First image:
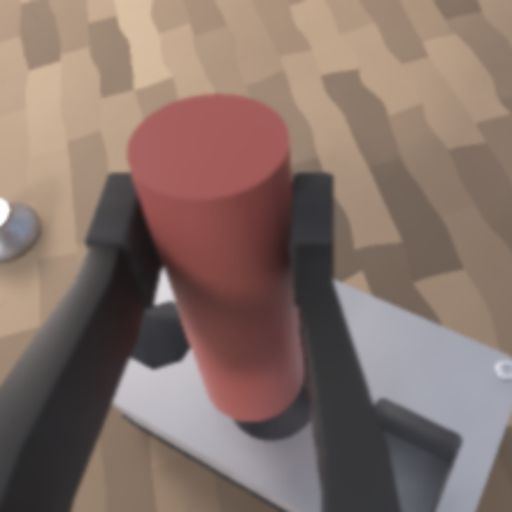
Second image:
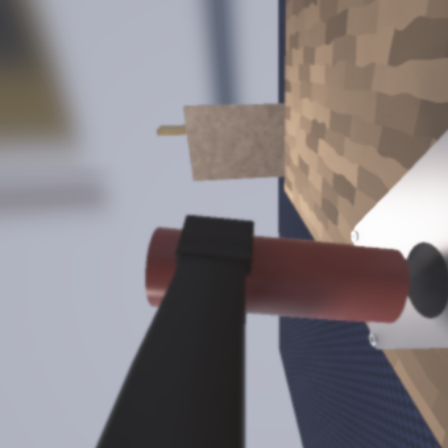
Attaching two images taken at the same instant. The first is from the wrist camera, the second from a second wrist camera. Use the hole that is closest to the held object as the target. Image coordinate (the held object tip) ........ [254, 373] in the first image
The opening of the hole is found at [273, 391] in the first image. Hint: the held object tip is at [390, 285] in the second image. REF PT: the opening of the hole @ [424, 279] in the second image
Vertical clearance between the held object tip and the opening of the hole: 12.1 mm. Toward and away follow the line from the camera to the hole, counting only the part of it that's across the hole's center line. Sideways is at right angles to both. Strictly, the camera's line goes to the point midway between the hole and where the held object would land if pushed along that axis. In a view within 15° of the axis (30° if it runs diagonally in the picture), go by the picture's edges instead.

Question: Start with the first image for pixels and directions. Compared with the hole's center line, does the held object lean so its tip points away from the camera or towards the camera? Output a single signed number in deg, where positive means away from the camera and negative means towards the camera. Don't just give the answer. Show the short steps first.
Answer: Tip at [254, 373]
50 mm back along its center line: [235, 276]
If it were straight, that would be at [216, 306]
The difference has a component of 18.3 px away from the camera
At about 3.61 px/mm, that's 18.3 / 3.61 = 5.1 mm
Its rear end leans asin(5.1 / 50) = 6° that way, so its tip points towards the camera
=> -6
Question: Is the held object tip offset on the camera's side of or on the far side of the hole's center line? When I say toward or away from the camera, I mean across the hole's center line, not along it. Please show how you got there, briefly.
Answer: The first image: tip at [254, 373], hole at [273, 391]
The second image: tip at [390, 285], hole at [424, 279]
Let g be the gap along the axis, d the offset away from the first image's camera, and s the offset to the right in the first image
s ≈ -2.7 mm
In the first image it looks 7.7 mm out along the axis: 0.33 g + 0.95 d + 0.02 s = 7.7
In the second image it looks 12.8 mm out along the axis: 0.85 g + 0.49 d - 0.21 s = 12.8
Solving: g = 12.1 mm, d = 4.0 mm
=> far side
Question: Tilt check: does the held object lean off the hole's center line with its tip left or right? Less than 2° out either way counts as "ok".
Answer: left
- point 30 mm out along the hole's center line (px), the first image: [257, 360]
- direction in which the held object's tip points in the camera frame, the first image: [0.00, 0.66, 0.75]
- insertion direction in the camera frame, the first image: [0.08, 0.53, 0.85]
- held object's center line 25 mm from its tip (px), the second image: [330, 280]
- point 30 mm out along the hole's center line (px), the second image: [352, 287]
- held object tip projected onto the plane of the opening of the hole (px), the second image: [418, 282]
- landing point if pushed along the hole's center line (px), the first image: [260, 385]
